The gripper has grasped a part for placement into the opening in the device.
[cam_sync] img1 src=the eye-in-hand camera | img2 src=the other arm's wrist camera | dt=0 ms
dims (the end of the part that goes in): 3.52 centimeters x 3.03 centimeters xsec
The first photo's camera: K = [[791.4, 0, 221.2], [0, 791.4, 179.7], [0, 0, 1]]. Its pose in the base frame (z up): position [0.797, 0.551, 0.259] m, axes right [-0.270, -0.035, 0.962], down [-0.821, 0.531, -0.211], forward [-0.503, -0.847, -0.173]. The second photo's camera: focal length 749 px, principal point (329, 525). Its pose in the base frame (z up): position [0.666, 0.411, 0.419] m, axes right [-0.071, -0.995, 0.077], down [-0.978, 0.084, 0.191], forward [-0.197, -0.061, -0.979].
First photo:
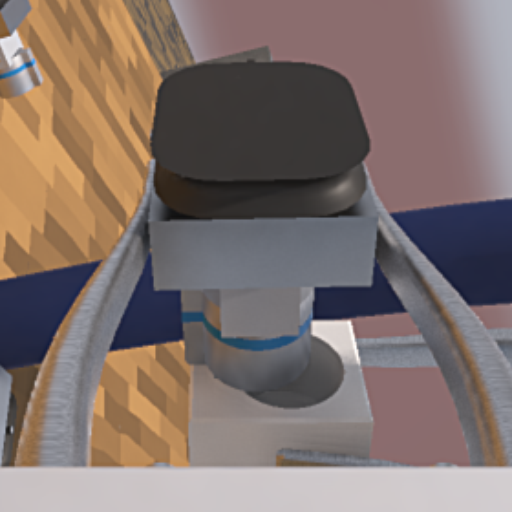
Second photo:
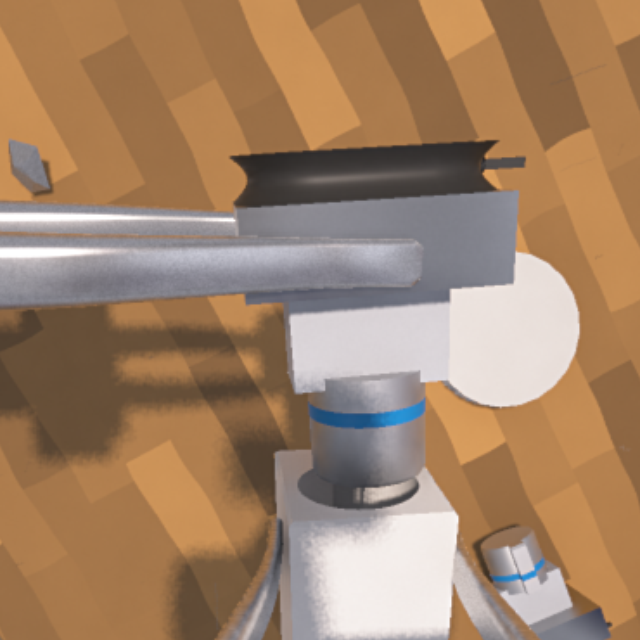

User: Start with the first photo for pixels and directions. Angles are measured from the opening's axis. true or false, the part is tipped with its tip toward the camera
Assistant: false
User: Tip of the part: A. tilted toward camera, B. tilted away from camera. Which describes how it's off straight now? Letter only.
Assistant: B
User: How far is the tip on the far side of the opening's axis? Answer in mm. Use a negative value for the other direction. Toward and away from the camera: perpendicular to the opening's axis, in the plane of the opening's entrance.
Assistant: +3.6
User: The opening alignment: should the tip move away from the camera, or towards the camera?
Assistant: towards
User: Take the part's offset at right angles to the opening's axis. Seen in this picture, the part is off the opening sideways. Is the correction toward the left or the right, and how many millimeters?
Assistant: Toward the right, 8.9 mm
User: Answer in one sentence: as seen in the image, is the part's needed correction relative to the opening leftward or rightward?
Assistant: Its needed correction is rightward.
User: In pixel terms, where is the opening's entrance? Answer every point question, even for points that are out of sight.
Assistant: (287, 366)
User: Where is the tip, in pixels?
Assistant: (256, 353)
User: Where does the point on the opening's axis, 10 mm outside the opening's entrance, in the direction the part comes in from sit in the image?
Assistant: (289, 339)
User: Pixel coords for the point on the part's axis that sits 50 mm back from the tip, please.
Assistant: (256, 208)
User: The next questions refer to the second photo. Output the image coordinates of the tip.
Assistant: (368, 467)
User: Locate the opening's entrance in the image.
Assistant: (358, 483)
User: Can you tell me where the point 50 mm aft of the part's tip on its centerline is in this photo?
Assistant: (362, 273)
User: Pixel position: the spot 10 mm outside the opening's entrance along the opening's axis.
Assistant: (358, 447)
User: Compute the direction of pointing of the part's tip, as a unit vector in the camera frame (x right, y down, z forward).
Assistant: [0.05, 0.90, 0.44]
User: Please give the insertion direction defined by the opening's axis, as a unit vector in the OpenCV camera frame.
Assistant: [0.00, 0.89, 0.45]
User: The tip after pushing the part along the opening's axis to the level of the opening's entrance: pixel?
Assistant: (368, 470)
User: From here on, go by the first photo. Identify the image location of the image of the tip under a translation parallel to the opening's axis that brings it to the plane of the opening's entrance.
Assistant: (256, 356)
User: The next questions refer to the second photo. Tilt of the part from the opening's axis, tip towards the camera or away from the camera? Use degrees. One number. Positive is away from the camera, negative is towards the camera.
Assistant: -1
